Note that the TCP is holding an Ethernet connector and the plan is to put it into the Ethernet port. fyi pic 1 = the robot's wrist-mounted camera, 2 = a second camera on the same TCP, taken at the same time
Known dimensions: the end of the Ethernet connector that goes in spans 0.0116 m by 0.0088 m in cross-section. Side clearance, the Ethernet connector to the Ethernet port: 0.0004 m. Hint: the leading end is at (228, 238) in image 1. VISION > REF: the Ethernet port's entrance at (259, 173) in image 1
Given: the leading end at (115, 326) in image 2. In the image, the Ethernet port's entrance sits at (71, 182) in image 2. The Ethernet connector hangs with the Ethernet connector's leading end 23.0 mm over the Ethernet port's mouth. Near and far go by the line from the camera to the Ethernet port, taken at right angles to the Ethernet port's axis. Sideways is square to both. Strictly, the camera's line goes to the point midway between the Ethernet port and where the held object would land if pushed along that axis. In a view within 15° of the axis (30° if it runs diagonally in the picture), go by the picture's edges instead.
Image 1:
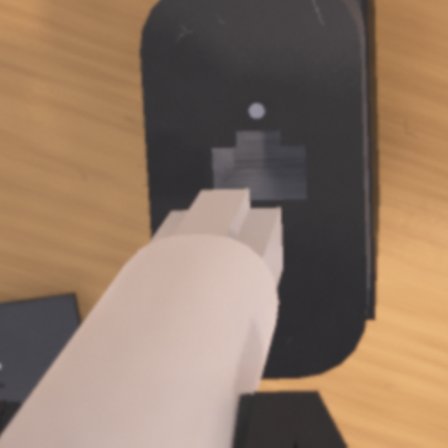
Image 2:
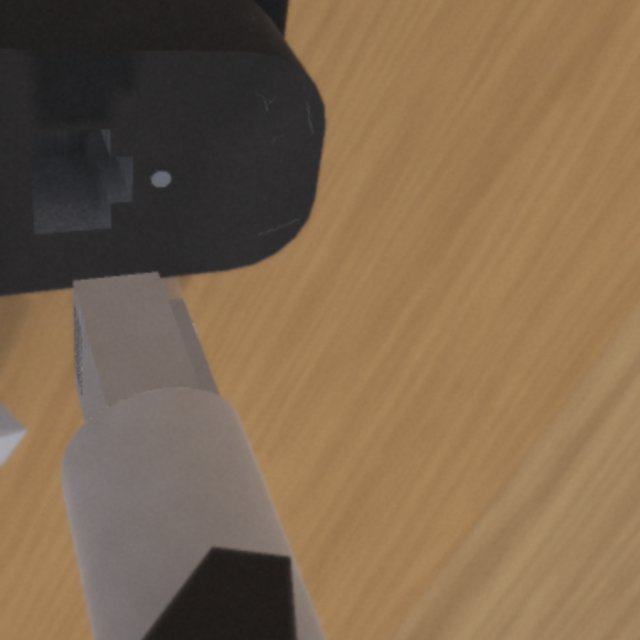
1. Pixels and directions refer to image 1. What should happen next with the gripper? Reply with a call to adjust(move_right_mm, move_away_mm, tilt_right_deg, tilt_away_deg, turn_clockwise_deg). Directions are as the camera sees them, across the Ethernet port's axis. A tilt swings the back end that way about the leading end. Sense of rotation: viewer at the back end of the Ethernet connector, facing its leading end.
adjust(0.1, 0.0, 0, 0, 0)
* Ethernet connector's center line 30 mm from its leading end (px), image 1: (155, 389)
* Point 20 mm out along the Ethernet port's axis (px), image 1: (233, 228)
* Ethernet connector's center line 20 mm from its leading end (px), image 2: (168, 502)
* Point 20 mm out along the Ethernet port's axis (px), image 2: (109, 305)
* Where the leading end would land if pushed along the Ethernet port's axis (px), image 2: (71, 182)
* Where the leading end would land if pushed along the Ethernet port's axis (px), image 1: (259, 173)
